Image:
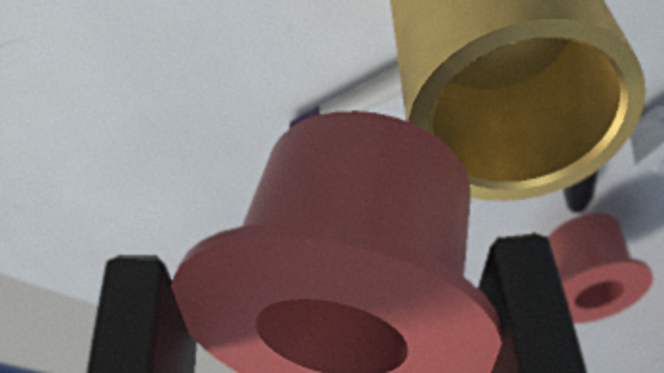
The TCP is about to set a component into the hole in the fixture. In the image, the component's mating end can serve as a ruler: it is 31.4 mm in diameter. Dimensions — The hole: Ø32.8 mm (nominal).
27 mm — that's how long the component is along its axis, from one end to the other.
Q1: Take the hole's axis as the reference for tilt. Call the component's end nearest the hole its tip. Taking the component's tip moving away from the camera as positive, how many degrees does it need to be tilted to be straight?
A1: -4°
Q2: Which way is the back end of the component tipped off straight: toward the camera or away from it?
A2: The back end is tipped toward the camera.
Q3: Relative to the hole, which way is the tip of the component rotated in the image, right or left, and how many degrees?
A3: Right, 11 degrees
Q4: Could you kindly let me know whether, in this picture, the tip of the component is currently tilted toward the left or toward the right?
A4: The tip is tilted toward the right.
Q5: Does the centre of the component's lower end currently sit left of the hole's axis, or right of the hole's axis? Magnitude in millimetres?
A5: left, 27 mm
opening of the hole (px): (530, 121)
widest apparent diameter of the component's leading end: 206 px
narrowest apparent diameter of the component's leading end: 137 px
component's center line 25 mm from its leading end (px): (333, 329)
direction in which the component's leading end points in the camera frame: [0.22, -0.57, 0.79]
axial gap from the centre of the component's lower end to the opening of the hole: 11 mm
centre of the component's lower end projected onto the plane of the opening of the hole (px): (364, 137)
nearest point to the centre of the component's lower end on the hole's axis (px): (545, 171)
